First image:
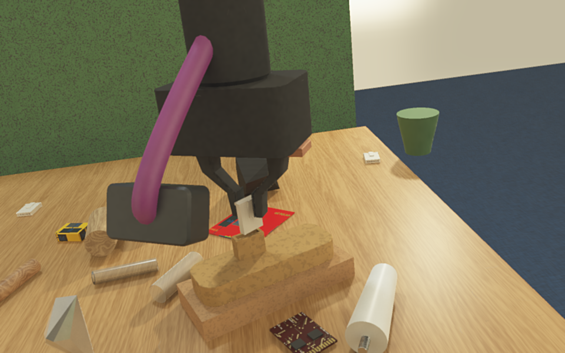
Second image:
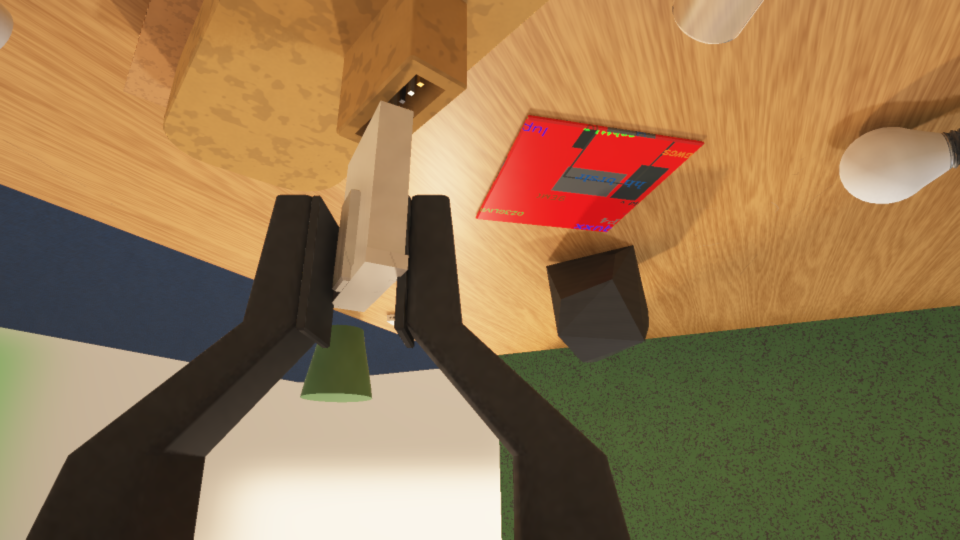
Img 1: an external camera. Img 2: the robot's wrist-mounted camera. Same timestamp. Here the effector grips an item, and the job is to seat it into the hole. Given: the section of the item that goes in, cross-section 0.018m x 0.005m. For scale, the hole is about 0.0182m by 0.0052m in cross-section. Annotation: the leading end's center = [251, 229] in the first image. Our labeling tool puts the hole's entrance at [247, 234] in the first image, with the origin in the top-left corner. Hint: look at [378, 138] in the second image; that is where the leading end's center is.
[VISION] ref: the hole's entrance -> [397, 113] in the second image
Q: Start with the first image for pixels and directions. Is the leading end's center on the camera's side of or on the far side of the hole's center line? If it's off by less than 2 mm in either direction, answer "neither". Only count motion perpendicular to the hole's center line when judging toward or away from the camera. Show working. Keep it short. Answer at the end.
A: The first image: leading end at [251, 229], hole at [247, 234]
The second image: leading end at [378, 138], hole at [397, 113]
Let g be the gap along the axis, d the offset away from the first image's camera, and s the offset to the right in the first image
s ≈ 3.9 mm
In the first image it looks 2.9 mm out along the axis: 0.89 g + 0.47 d = 2.9
In the second image it looks -2.7 mm across the axis (right is positive): 0.62 d - 0.79 s = -2.7
Solving: g = 2.9 mm, d = 0.6 mm
So: neither

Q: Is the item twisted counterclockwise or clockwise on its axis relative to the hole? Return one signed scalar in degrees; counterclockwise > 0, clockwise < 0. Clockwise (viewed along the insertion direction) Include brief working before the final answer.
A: Across its leading end, its midline runs from [242, 234] to [260, 224]
Matched to the hole, that would run from [241, 233] to [262, 225]
So it's rolled about 13° counterclockwise
So: 13

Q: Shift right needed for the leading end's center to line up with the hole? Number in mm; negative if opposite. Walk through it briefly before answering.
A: Leading end at [251, 229], hole at [247, 234]
Gap along the axis ≈ 3.0 mm
Pushed straight in, it lands at [252, 232]
Its miss has a component of 5.2 px right
Scale that way ≈ 1.33 px/mm
Offset = 5.2 / 1.33 = 3.9 mm
So: -3.9

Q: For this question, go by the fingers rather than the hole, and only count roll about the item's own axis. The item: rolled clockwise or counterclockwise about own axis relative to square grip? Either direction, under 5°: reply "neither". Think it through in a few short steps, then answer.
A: Across its leading end, its midline runs from [242, 234] to [260, 224]
Square in the fingers, that would run from [247, 235] to [256, 223]
So it's rolled about 28° clockwise
So: clockwise

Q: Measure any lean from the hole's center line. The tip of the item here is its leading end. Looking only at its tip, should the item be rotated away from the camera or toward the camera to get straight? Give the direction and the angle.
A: Toward the camera, 2°
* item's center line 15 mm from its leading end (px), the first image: [249, 211]
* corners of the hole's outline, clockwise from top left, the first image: [234, 236], [256, 228], [259, 231], [237, 239]
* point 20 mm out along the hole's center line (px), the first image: [243, 210]
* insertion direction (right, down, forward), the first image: [0.11, 0.92, 0.37]
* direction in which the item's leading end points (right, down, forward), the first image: [0.11, 0.91, 0.40]
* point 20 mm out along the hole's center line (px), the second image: [390, 228]
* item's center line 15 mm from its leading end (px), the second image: [370, 221]
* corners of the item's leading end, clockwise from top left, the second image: [380, 98], [413, 109], [376, 170], [348, 163]
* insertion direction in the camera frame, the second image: [-0.01, -0.93, 0.36]
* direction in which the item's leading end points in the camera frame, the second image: [0.00, -0.92, 0.39]
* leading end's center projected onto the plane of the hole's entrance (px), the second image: [379, 122]
